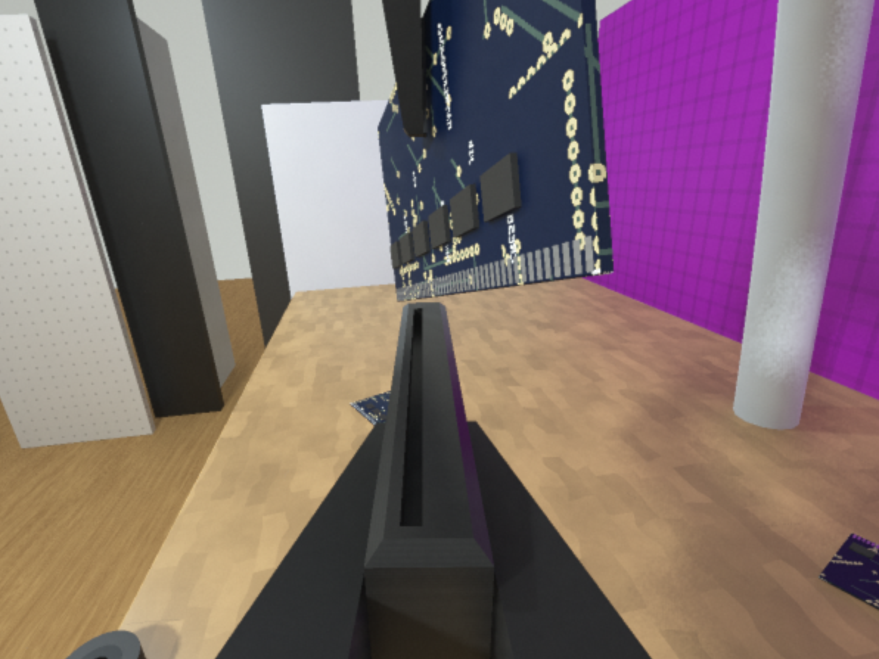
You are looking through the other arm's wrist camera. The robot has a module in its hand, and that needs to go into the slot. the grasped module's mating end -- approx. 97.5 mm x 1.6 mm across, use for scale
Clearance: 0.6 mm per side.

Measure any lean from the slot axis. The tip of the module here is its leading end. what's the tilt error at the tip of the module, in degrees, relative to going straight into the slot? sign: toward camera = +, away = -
+14.6°

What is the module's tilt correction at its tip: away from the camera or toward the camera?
The tip needs 14.6° away from the camera.

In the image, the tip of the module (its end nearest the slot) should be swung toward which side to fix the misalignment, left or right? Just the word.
left

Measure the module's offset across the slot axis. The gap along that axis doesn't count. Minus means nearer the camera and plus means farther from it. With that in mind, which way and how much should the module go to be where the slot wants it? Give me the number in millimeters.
+3.1 mm

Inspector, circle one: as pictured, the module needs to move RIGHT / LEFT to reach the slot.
Left

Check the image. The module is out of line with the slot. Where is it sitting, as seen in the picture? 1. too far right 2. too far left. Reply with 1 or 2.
1

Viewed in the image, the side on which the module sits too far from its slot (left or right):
Right
